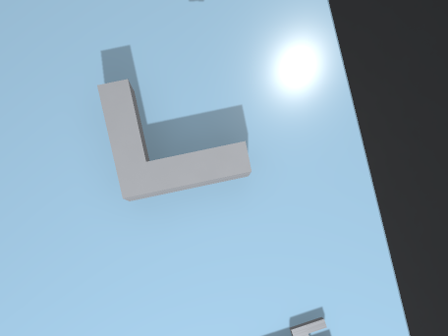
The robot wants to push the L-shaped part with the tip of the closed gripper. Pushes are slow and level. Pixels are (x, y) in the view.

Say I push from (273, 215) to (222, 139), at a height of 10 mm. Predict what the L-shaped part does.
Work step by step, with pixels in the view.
In the view, it goes mostly up.
The center of mass is at (162, 155).
The push's line passes right of the center of mass.
Pushing up, right of the center of mass, turns it counterclockwise.
Answer: It slides, and turns counterclockwise by about 30° (seen from above).
